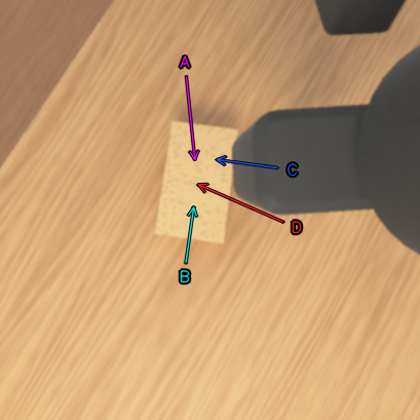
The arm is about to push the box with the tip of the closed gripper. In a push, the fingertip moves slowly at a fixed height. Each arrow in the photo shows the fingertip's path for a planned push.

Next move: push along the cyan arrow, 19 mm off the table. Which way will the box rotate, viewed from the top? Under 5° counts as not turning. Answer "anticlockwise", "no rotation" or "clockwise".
no rotation
